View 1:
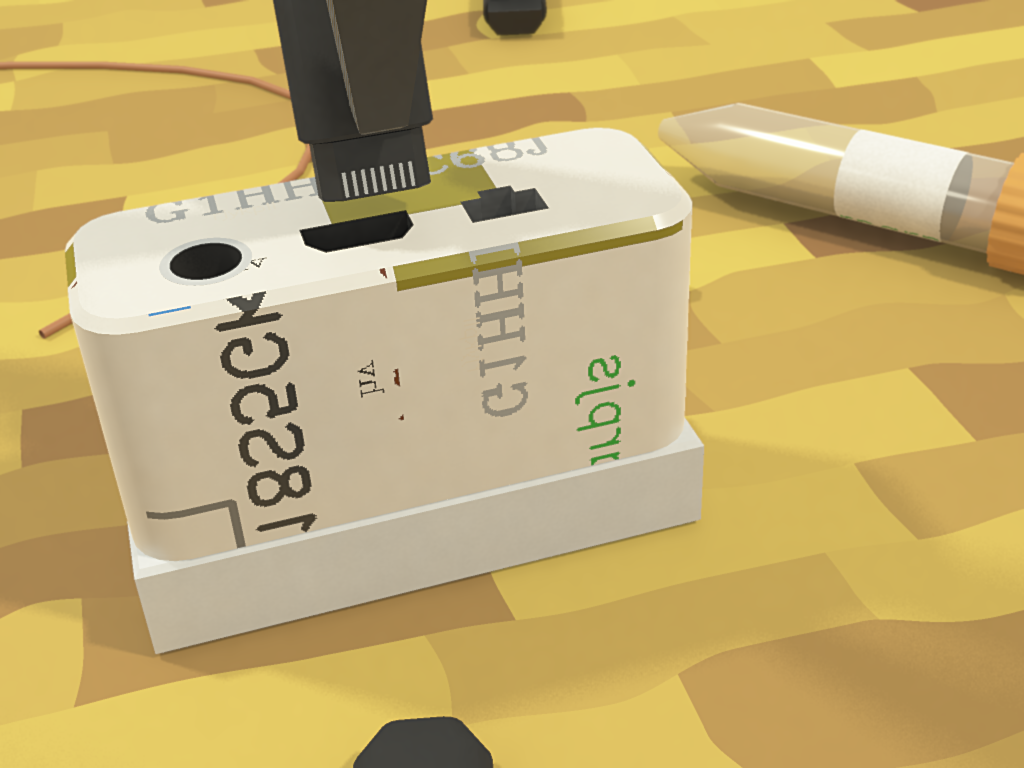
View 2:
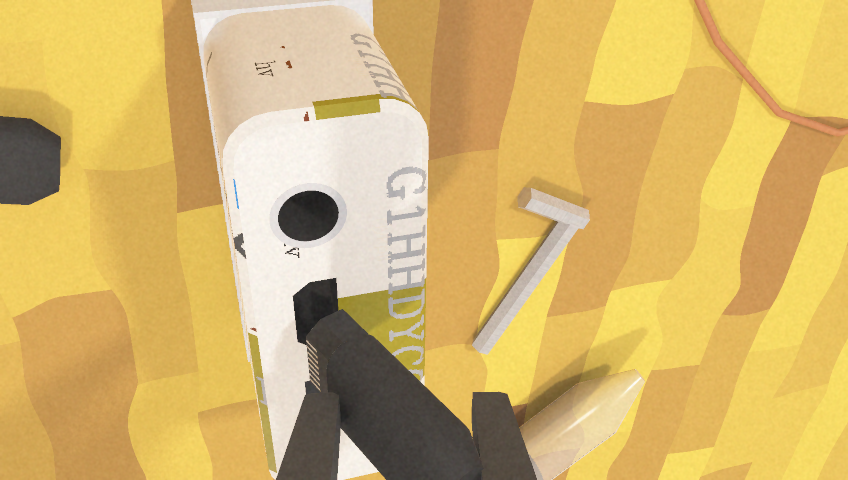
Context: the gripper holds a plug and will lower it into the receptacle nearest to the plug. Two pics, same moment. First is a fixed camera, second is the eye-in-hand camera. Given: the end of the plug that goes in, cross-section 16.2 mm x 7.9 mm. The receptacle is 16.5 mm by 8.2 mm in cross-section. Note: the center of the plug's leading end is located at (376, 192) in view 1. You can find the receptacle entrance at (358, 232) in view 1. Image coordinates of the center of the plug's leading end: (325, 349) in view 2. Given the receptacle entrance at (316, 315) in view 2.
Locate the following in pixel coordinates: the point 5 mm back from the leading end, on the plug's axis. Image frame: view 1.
(371, 158)
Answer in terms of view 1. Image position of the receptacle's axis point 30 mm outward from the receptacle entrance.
(334, 39)
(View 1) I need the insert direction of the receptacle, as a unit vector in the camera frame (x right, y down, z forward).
[0.04, 0.81, 0.59]
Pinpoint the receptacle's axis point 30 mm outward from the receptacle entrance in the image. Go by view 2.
(350, 436)
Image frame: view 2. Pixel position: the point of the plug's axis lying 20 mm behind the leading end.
(389, 416)
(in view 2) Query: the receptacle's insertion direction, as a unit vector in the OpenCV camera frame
[-0.27, -0.57, 0.77]
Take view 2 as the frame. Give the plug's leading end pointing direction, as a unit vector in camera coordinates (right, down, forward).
[-0.61, -0.48, 0.63]
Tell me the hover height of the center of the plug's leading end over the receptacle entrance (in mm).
5.8
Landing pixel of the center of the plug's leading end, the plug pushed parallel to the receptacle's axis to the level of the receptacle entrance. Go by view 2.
(320, 328)
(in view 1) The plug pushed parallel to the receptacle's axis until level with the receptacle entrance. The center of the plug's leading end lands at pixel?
(380, 227)
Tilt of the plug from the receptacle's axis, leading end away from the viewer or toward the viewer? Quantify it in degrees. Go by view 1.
21.4 deg toward
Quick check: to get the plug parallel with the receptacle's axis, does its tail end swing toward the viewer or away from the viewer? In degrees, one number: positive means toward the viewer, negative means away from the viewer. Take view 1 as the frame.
21.4
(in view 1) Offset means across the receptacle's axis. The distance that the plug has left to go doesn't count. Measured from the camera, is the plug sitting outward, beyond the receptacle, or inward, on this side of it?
Outward
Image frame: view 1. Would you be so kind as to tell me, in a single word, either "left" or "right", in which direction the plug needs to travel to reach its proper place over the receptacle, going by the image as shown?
left
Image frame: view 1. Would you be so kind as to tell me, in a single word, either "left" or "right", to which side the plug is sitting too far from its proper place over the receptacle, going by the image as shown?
right
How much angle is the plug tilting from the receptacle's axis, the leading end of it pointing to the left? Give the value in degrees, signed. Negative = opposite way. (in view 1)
-2.9
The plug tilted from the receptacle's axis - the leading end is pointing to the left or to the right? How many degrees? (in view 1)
2.9 deg right
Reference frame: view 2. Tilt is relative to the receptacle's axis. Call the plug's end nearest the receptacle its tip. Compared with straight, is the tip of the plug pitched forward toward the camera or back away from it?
The tip is pitched forward toward the camera.
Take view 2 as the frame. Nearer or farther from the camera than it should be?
farther
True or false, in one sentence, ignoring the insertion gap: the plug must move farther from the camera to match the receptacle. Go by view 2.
False, it must not move farther from the camera.
